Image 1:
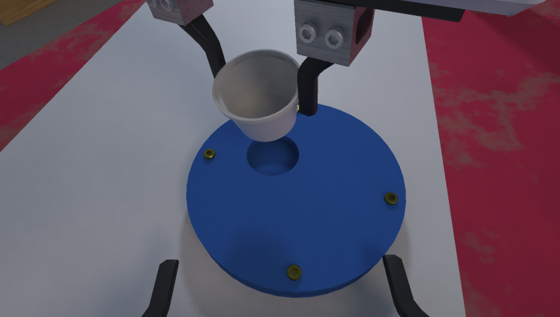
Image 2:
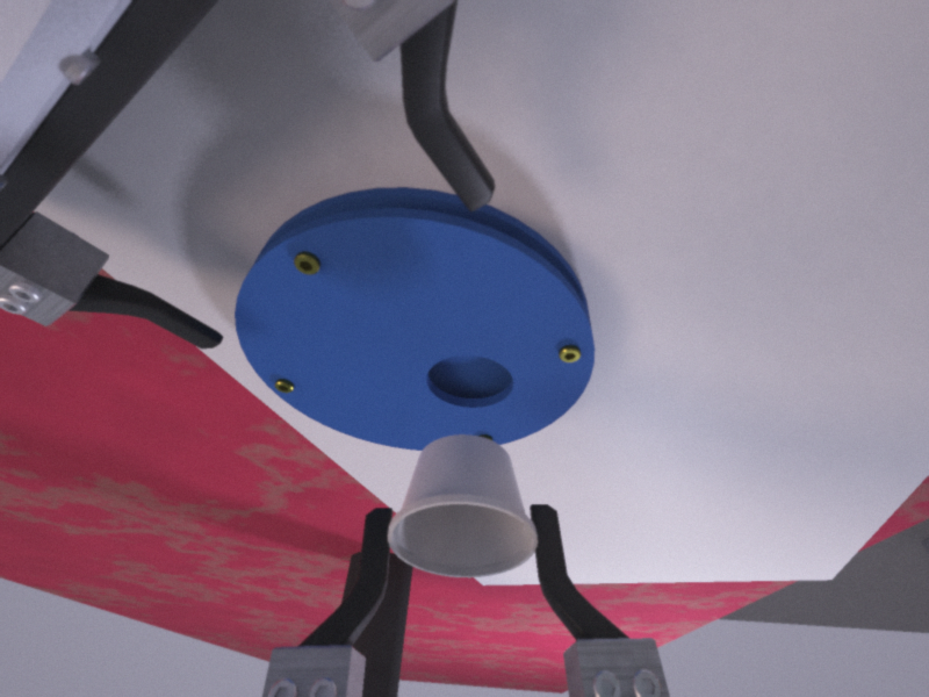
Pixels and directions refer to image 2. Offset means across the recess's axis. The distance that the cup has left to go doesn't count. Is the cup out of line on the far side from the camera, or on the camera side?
On the camera side, 2.1 mm.

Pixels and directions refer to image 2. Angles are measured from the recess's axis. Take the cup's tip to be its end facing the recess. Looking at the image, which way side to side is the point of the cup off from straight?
Left

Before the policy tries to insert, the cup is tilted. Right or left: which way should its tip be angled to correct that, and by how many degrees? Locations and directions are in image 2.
Right, 2 degrees

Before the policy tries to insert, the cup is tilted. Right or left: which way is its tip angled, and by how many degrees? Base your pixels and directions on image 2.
Left, 2 degrees

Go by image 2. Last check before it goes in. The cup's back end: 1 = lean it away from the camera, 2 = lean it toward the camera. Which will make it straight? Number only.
1
